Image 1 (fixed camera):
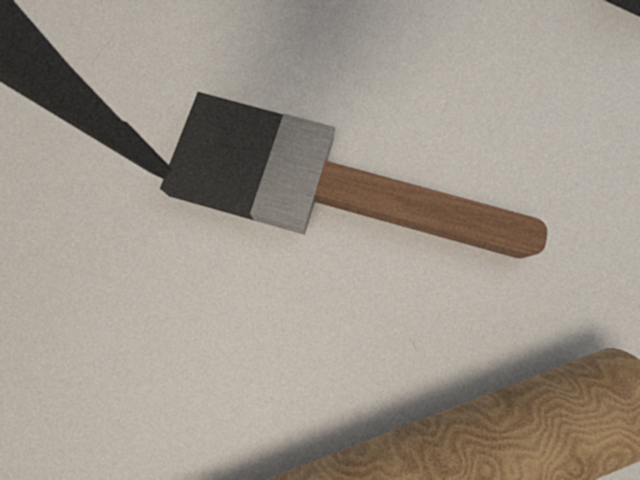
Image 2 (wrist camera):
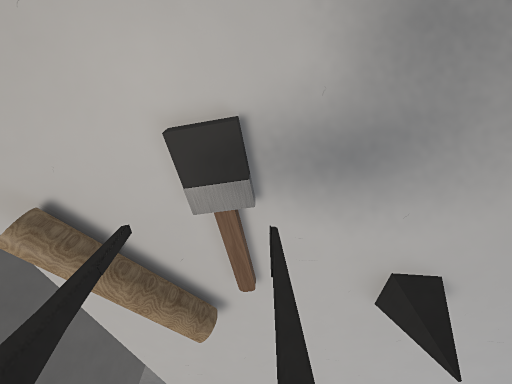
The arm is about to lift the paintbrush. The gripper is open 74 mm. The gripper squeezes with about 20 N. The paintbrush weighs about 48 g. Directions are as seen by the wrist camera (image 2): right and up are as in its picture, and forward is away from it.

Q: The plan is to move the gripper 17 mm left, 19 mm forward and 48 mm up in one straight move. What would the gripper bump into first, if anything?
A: Nothing

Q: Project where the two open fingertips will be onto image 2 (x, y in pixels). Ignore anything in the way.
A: [120, 145] and [240, 145]

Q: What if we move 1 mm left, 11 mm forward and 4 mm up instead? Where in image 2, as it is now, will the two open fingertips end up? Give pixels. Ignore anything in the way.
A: [138, 219] and [266, 220]

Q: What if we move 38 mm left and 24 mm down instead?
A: [60, 273] and [198, 274]

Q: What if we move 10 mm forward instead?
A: [139, 225] and [268, 226]

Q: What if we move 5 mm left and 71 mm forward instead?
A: [169, 215] and [258, 215]

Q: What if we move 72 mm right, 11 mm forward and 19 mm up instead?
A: [265, 192] and [394, 192]

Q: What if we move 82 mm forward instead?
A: [180, 214] and [264, 214]

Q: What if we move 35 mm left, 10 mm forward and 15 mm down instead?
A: [79, 251] and [206, 252]

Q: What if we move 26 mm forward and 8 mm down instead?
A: [152, 235] and [267, 236]
